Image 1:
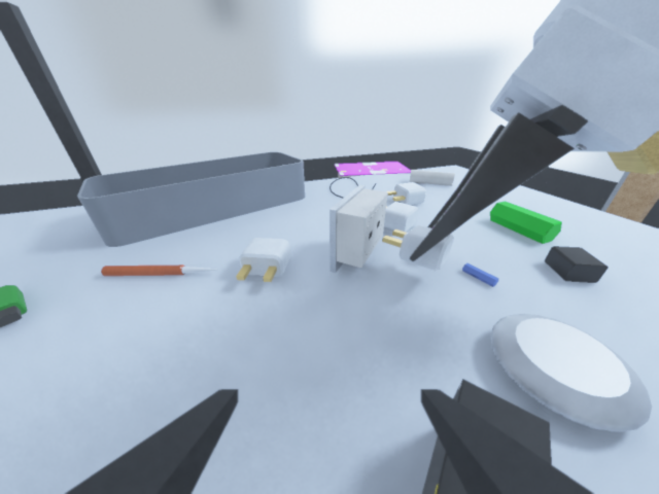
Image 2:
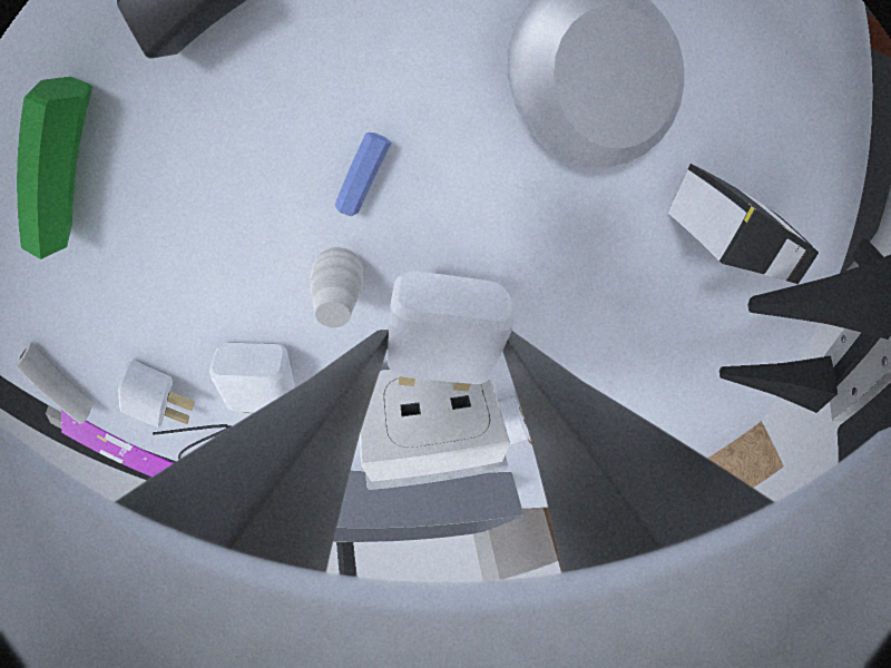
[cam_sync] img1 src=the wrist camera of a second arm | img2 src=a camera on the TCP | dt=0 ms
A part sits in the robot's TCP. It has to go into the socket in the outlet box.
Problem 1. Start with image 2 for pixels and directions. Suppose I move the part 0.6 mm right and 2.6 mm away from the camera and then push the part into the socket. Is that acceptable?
No. That move goes the wrong way. Swing the part's back end 9° left, pivoting on its tip. Twist it 10° counterclockwise, as seen from its back end. Move the part 0.6 mm right and 2.6 mm towards the camera. Then guide it straight in.
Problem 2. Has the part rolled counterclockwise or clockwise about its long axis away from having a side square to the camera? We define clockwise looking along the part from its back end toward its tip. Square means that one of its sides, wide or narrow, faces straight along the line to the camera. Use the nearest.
counterclockwise
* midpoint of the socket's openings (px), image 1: (374, 229)
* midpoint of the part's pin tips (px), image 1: (388, 235)
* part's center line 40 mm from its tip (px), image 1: (436, 249)
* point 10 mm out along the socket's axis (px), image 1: (385, 231)
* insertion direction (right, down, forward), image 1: [-0.89, -0.23, 0.39]
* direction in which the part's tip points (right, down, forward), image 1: [-0.81, -0.31, 0.50]
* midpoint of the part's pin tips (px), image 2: (433, 384)
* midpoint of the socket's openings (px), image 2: (435, 406)
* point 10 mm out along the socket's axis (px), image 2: (435, 394)
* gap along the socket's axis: 12.8 mm
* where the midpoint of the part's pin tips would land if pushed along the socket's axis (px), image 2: (434, 400)
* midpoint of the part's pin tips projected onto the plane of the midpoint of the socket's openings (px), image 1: (374, 232)
